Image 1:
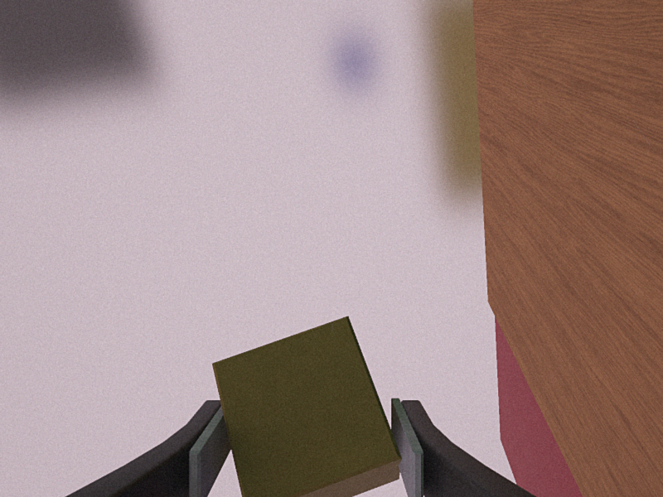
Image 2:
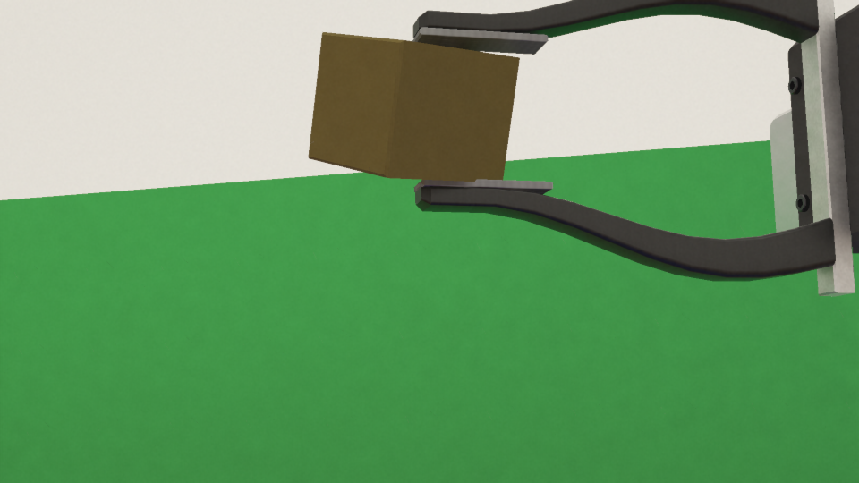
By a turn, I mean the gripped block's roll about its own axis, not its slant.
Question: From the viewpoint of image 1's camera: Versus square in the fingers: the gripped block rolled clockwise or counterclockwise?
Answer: counterclockwise

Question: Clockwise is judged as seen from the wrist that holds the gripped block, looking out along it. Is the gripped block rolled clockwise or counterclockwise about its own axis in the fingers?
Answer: counterclockwise

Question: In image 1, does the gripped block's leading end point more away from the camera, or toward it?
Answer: away

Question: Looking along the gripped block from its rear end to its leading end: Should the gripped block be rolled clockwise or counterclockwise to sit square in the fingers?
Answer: clockwise
